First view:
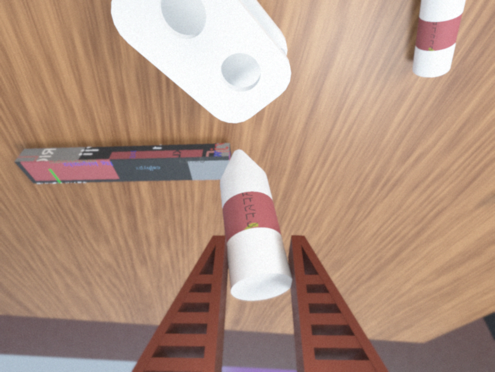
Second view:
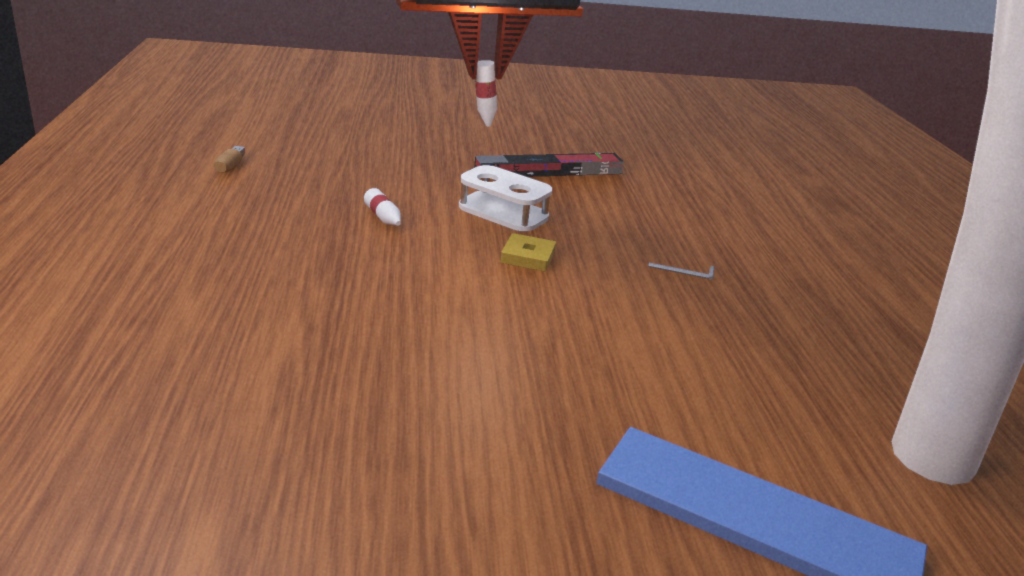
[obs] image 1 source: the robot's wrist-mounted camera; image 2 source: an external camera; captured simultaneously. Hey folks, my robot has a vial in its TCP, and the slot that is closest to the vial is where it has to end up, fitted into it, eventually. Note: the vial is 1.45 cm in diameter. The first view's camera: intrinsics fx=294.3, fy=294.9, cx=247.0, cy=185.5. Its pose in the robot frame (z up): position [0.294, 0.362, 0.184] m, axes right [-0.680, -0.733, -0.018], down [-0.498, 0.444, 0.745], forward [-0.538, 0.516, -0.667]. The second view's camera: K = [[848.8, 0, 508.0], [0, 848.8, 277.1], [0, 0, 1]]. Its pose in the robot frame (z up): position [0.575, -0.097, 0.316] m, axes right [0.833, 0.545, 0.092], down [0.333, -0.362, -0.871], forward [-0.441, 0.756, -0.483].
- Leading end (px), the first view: (238, 153)
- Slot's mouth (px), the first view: (240, 73)
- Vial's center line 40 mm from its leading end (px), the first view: (257, 261)
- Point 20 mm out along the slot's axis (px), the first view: (238, 101)
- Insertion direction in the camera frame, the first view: [0.02, -0.74, 0.67]
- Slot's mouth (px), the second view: (487, 177)
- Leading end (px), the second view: (488, 125)
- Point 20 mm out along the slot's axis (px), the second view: (489, 152)
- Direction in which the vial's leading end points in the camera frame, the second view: [0.06, 0.85, 0.52]
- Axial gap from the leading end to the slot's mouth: 37.8 mm
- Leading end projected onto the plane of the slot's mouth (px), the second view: (484, 173)
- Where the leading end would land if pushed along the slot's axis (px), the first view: (242, 93)
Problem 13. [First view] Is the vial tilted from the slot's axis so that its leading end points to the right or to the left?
Left
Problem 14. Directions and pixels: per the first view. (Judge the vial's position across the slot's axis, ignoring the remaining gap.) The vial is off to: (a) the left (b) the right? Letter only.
b
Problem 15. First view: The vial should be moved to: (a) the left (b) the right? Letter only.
a
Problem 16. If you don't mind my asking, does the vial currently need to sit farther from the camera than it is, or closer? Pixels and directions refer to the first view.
closer
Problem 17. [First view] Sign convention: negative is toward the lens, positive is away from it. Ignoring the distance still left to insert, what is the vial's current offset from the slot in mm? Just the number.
8.8
